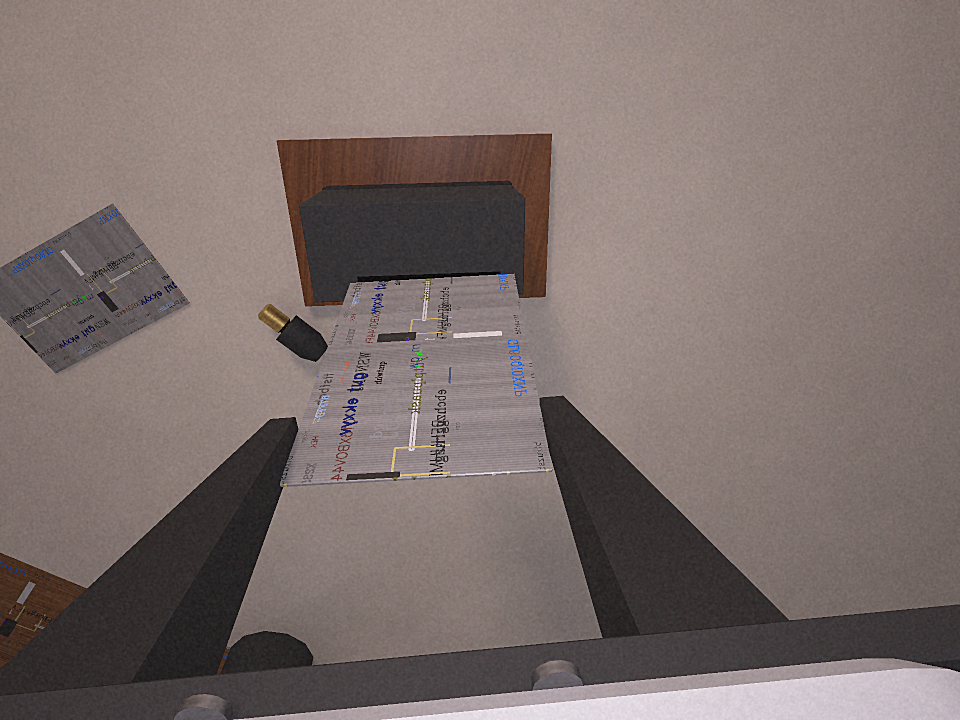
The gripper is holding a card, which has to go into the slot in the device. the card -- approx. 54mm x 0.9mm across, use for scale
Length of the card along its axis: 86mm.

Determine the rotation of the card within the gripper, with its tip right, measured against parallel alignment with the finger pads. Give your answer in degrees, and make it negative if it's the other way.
2
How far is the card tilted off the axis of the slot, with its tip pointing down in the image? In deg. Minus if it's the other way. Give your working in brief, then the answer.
Tip at (432, 279)
50 mm back along its center line: (424, 370)
If it were straight, that would be at (429, 336)
The difference has a component of 34.8 px down in the image
At about 3.69 px/mm, that's 34.8 / 3.69 = 9.4 mm
Its tail end leans asin(9.4 / 50) = 11° that way, so its tip points up in the image
Answer: -11
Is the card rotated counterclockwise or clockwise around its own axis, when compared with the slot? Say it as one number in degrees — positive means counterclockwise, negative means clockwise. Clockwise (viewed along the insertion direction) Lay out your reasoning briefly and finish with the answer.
Across its tip, its midline runs from (354, 283) to (510, 274)
Matched to the slot, that would run from (354, 281) to (510, 277)
So it's rolled about 2° counterclockwise
Answer: 2
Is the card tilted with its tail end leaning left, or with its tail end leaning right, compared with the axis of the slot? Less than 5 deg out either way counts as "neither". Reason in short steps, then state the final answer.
Tip at (432, 279)
50 mm back along its center line: (424, 370)
If it were straight, that would be at (429, 336)
The difference has a component of 6.2 px left
At about 4.05 px/mm, that's 6.2 / 4.05 = 1.5 mm
Its tail end leans asin(1.5 / 50) = 2° that way, so its tip points right
Answer: neither
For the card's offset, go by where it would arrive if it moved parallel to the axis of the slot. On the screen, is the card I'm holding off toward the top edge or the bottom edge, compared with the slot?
top
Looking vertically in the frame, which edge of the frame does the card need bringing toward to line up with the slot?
The bottom edge
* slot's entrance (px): (429, 277)
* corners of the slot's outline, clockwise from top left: (357, 276), (500, 271), (500, 277), (357, 282)
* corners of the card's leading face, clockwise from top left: (354, 282), (510, 273), (510, 276), (355, 285)
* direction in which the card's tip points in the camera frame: [-0.03, -0.60, 0.80]
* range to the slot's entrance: 20.8 cm
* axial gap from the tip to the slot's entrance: 31.2 mm
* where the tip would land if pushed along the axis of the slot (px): (433, 256)
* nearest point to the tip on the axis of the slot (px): (427, 302)
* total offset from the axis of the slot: 8.2 mm
